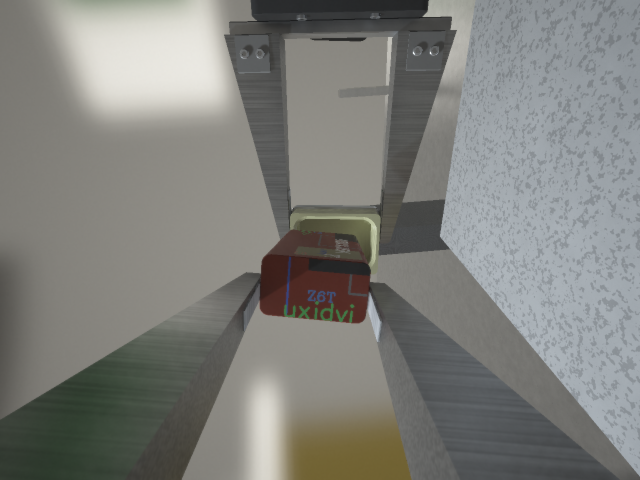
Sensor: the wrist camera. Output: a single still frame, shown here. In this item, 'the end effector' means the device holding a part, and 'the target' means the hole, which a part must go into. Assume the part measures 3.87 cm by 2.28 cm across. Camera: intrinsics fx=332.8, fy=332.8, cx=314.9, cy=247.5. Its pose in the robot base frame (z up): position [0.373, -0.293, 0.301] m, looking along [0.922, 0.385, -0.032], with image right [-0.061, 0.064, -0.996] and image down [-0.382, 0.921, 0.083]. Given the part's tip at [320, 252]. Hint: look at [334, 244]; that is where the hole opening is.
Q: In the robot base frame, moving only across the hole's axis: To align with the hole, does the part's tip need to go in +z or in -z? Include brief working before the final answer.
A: Move right ≈ 7.4 mm, along [-0.13, 0.14, -0.98]
Move away from the camera ≈ -0.4 mm, along [-0.10, 0.98, 0.15]
z: 7.4 × -0.98 + -0.4 × 0.15 = -7.3 mm
=> -z
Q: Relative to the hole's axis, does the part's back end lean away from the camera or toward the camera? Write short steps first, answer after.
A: If it were straight, the part would be seen about 17° from end-on
It's seen about 11° from end-on
Its back end leans 17 - 11 = 6° toward the camera, so its leading end points away from the camera
=> Toward
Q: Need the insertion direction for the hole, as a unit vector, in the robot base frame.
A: [0.99, 0.12, -0.12]
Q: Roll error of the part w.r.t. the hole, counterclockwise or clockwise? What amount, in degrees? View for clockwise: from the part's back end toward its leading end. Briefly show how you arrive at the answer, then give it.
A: Across its leading end, its midline runs from [286, 249] to [355, 255]
Matched to the hole, that would run from [286, 251] to [355, 252]
So it's rolled about 4° clockwise
=> Clockwise, 4°
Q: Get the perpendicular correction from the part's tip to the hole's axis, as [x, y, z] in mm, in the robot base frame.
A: [-0.9, 0.7, -7.3]
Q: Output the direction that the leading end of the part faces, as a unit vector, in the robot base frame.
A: [0.97, 0.21, -0.10]
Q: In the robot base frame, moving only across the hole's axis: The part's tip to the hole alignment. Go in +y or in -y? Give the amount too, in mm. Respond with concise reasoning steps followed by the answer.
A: Move right ≈ 7.4 mm, along [-0.13, 0.14, -0.98]
Move away from the camera ≈ -0.4 mm, along [-0.10, 0.98, 0.15]
y: 7.4 × 0.14 + -0.4 × 0.98 = 0.6 mm
=> +y, 0.6 mm
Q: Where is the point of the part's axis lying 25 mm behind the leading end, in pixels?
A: [319, 262]
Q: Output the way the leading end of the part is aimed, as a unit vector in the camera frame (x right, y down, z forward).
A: [0.05, -0.18, 0.98]
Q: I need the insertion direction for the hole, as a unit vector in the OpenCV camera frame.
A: [0.06, -0.27, 0.96]
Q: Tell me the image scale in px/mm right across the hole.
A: 1.7
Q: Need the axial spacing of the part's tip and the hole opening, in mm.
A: 18.0 mm
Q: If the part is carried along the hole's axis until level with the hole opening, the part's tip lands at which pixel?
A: [322, 243]
